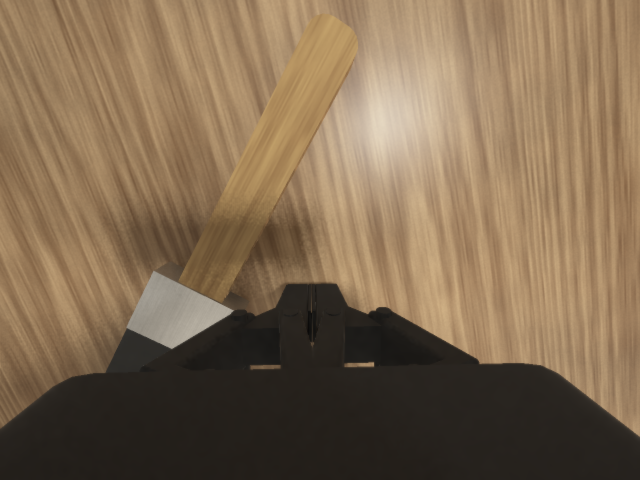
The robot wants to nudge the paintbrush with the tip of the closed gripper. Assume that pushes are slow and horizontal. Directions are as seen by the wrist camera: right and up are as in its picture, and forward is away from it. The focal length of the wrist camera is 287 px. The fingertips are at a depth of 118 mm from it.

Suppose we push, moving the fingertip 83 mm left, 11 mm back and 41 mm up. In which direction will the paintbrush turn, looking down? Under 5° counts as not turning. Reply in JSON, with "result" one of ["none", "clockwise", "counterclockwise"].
{"result": "counterclockwise"}

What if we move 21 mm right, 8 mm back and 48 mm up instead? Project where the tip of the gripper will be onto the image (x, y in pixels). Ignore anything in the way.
(365, 177)

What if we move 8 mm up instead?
(311, 278)

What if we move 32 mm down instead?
(311, 374)

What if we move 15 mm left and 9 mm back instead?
(272, 302)

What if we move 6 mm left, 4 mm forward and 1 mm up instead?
(297, 294)
